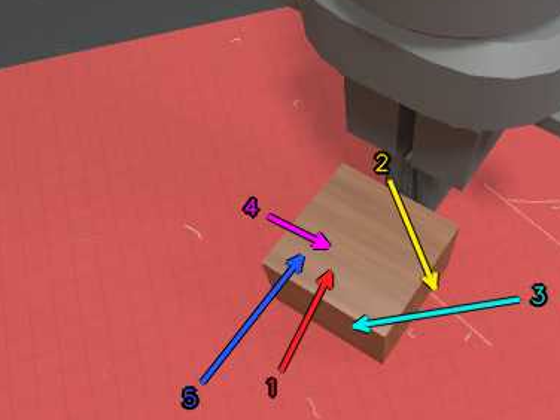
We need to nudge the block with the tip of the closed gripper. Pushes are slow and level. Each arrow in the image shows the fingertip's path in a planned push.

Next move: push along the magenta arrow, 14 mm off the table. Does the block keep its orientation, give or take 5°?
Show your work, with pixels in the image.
The push goes from (269, 216) to (327, 245).
In the image, it goes mostly right.
The center of mass is at (362, 264).
The push's line passes through the center of mass.
Pushing right, through the center of mass, slides it with almost no turn.
Answer: Yes.
